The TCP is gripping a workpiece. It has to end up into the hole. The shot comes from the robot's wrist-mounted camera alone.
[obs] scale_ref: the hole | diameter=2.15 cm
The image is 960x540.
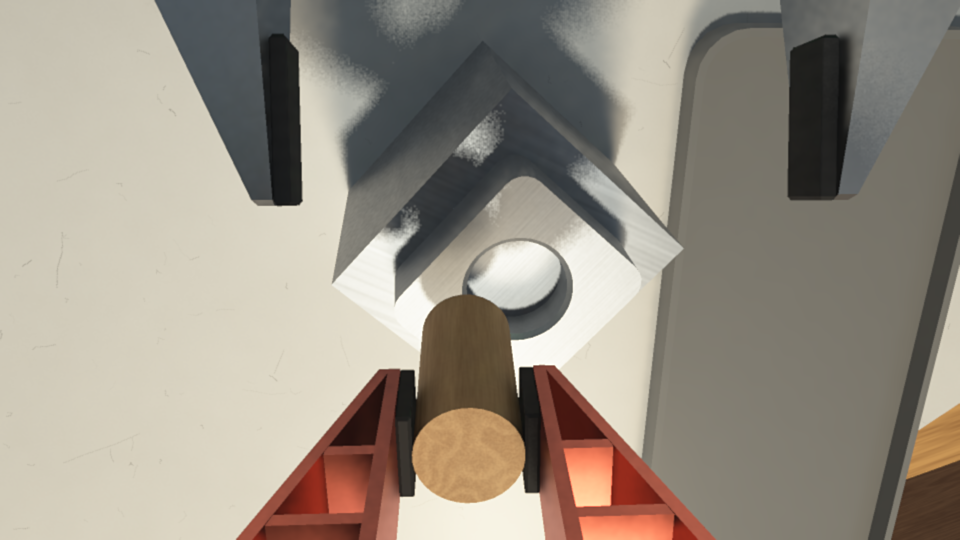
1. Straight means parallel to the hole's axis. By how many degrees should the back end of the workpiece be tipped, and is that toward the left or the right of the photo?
3°, toward the right.
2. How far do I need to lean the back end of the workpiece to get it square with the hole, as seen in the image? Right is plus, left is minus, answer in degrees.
3°
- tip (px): (465,334)
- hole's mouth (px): (517,290)
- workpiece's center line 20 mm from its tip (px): (467,387)
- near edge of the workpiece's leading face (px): (456,295)
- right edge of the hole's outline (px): (567,279)
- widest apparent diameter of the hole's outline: 102 px
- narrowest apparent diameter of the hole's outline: 91 px
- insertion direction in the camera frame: [-0.08, -0.38, 0.92]
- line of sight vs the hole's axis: 25°
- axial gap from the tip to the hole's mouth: 18.1 mm
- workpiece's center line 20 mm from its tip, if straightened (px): (474,387)
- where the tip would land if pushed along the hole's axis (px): (459,295)
